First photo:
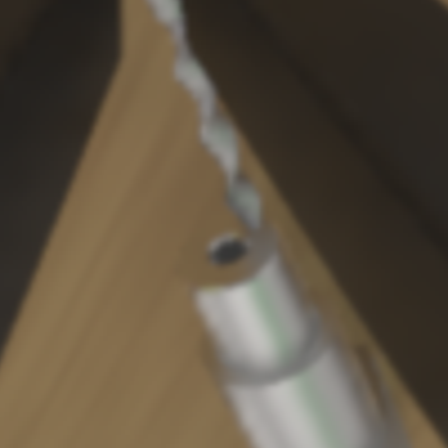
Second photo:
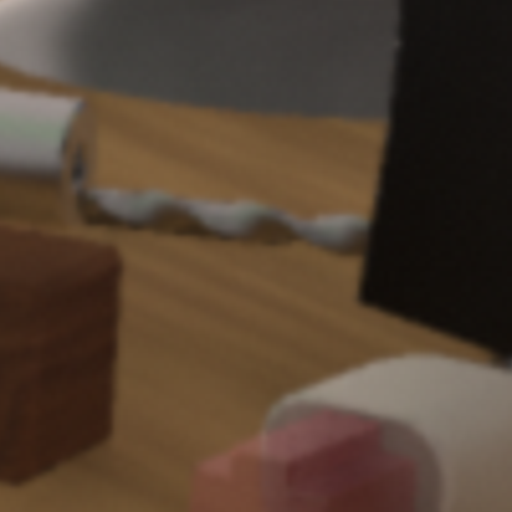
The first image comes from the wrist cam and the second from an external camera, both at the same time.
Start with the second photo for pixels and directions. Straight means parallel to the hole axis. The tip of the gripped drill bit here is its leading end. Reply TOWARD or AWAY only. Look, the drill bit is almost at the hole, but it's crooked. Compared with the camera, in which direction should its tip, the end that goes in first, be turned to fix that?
TOWARD
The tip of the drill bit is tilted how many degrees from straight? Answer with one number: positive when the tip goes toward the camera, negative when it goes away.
-3°
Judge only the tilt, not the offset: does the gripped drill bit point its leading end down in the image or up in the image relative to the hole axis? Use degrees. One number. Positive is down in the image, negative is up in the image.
+1
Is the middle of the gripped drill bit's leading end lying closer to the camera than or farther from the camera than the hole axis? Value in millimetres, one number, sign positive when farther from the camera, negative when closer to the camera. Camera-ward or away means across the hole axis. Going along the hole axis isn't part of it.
-2.4
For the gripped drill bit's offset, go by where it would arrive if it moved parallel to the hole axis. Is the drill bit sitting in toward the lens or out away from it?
in
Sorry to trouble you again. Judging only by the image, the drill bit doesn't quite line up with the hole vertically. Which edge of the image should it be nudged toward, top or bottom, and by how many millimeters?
Top, 3.2 mm
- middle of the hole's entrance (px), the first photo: [228, 249]
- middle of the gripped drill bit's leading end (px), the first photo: [249, 219]
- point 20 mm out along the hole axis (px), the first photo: [166, 116]
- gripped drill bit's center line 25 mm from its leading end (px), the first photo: [184, 48]
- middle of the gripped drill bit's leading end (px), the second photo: [80, 201]
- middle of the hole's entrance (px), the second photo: [80, 166]
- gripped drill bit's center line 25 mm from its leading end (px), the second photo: [341, 234]
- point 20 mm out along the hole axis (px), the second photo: [289, 194]
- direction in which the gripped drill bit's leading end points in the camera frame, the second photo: [-0.92, -0.07, 0.39]
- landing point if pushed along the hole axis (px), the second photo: [68, 199]
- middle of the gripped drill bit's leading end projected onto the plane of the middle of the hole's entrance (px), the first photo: [252, 226]
